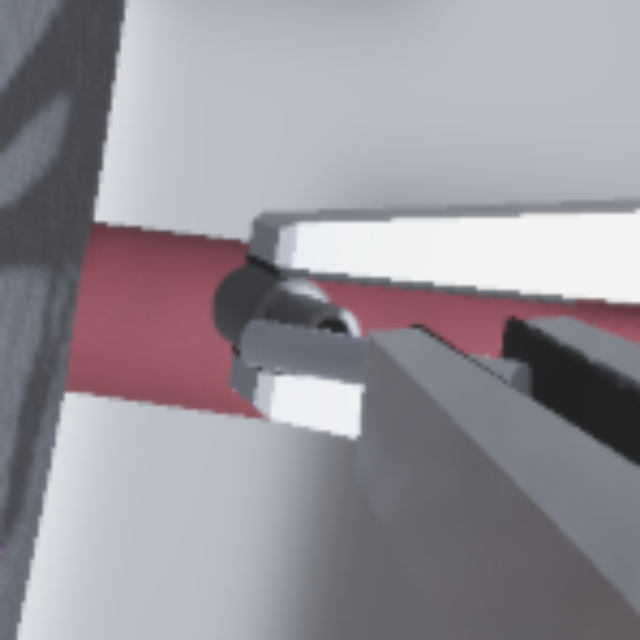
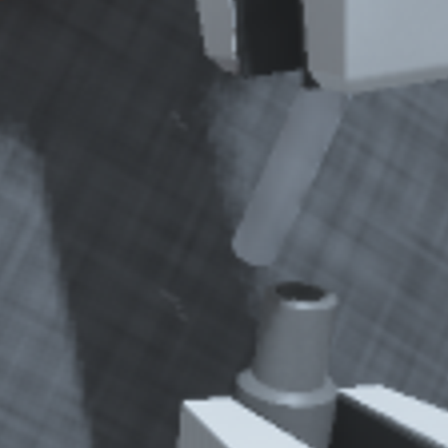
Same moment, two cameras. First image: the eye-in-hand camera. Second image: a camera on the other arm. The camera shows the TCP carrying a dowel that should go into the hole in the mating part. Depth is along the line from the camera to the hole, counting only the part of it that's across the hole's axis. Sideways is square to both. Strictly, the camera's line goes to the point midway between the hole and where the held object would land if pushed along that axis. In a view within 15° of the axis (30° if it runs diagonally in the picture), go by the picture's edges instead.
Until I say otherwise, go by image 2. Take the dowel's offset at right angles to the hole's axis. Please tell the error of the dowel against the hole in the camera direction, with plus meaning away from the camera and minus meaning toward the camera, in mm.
+8.8 mm
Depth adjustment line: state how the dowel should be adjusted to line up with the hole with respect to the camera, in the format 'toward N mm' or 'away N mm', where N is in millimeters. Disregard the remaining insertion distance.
toward 8.8 mm
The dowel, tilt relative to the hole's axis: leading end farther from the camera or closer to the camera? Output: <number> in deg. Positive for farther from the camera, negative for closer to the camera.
22
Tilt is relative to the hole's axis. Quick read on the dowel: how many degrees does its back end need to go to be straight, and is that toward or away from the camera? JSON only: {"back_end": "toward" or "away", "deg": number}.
{"back_end": "away", "deg": 22}
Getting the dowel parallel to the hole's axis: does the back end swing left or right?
Left
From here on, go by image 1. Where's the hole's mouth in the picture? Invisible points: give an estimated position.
(331, 340)
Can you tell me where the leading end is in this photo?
(253, 342)
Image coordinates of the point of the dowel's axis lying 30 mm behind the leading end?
(488, 383)
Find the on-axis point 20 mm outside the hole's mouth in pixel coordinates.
(419, 376)
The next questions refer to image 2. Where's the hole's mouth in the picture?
(301, 292)
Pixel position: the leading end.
(253, 249)
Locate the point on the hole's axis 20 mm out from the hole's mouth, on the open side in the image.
(322, 99)
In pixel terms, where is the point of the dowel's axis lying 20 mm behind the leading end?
(319, 105)
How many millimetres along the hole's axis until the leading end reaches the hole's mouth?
1.3 mm
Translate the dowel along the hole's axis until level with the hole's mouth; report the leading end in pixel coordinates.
(252, 261)
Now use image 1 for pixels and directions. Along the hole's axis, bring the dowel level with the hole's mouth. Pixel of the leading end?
(249, 340)
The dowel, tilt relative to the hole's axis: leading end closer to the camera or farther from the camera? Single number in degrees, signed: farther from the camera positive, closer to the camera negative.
-25
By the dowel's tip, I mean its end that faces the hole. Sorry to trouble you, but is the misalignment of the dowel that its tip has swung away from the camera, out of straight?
No
